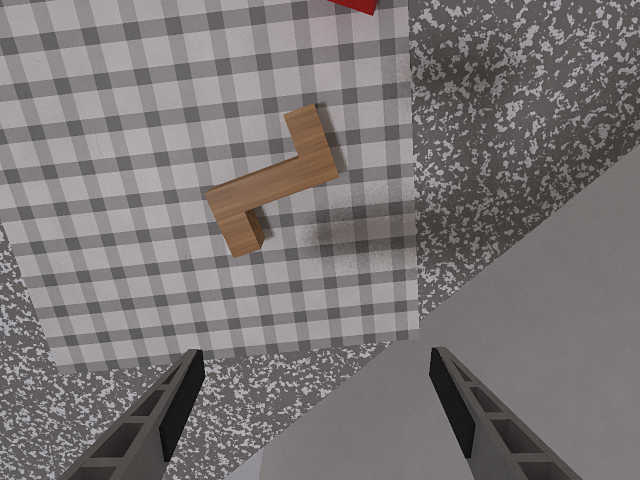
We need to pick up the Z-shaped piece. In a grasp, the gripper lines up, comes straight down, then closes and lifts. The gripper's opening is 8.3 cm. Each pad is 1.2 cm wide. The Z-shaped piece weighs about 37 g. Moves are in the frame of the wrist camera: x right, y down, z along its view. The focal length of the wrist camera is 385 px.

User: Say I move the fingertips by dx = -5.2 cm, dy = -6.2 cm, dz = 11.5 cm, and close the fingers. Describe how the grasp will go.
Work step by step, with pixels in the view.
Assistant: Open fingertips: (178, 214) and (303, 213)
Their height above the table: 0.9 cm
Way in: clear.
The fingers overlap it by 1.5 cm from their tips.
Width at the pads: 2.3 cm
Once gripped, the pads press on it about 15° from head-on.
Weight: about 37 g
Center of mass: (273, 182), 3.3 cm horizontally from the middle of where it's gripped
The pads can hold that.
Answer: It's held firmly, and lifts cleanly.

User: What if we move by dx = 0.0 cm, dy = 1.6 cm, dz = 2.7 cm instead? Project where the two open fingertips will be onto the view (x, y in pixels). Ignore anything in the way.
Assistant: (223, 380) and (412, 378)

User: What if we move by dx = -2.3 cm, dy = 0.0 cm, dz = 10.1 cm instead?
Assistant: (215, 311) and (346, 310)

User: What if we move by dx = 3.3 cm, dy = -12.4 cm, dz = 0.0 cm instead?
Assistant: (294, 25) and (520, 24)
